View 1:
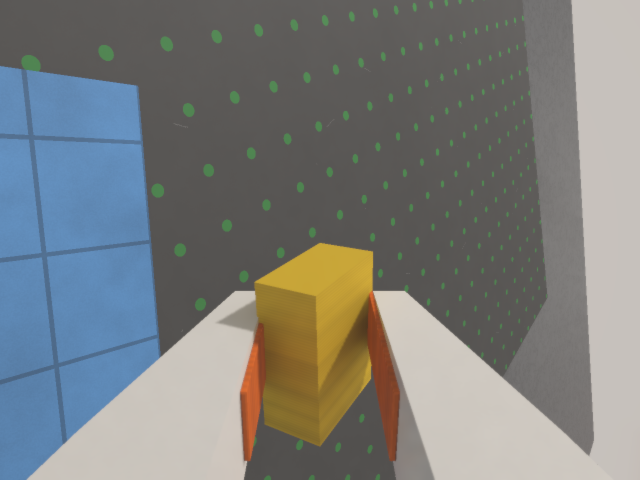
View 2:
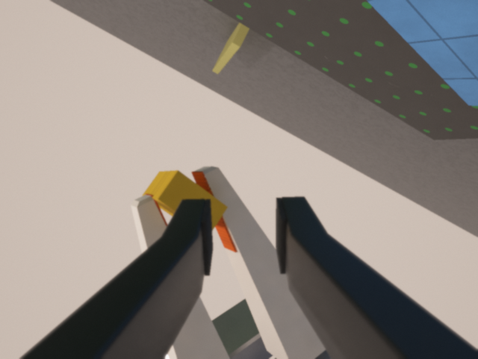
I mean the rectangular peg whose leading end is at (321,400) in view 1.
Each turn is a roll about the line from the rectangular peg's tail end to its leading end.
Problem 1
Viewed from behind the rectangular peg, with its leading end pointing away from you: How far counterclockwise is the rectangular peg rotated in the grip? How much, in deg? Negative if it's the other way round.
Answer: -29

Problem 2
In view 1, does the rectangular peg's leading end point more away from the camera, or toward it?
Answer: away

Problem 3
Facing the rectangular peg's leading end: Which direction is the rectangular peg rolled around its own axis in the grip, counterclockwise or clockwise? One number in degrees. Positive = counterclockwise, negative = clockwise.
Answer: 29

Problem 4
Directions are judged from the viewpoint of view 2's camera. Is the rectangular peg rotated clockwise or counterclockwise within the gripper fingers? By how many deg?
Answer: 29° counterclockwise
